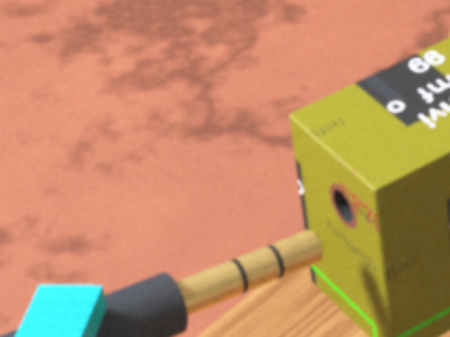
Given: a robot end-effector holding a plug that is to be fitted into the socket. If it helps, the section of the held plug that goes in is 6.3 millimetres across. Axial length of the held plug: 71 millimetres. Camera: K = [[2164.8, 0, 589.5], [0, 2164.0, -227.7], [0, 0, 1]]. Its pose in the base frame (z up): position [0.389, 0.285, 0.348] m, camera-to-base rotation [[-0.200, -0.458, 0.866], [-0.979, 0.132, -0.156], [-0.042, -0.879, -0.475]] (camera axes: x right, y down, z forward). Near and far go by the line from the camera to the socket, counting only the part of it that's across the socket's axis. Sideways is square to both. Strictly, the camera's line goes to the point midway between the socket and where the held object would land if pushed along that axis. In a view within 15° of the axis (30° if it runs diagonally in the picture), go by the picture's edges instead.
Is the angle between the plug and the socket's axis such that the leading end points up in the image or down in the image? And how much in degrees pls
Down, 5°
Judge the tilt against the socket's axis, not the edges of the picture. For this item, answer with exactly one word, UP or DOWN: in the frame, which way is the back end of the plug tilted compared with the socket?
UP
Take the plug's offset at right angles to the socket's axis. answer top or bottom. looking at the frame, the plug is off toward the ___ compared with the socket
bottom
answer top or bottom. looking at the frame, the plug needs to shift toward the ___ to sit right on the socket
top
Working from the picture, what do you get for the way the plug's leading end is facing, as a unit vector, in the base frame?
[0.45, -0.89, -0.12]
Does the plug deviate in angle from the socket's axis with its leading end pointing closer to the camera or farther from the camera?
Farther
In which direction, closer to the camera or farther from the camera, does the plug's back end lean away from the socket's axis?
Closer
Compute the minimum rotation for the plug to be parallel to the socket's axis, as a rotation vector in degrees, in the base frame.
[-6, -3, 0]
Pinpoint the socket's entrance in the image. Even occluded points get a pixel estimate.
[343, 206]
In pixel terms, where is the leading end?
[317, 244]
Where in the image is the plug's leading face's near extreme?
[322, 242]
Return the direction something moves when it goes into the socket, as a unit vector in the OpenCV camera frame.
[0.78, -0.32, 0.53]
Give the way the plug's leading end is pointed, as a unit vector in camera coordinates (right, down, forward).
[0.78, -0.22, 0.58]
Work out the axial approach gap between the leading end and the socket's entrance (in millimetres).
7 mm
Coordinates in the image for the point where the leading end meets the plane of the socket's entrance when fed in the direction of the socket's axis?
[350, 227]
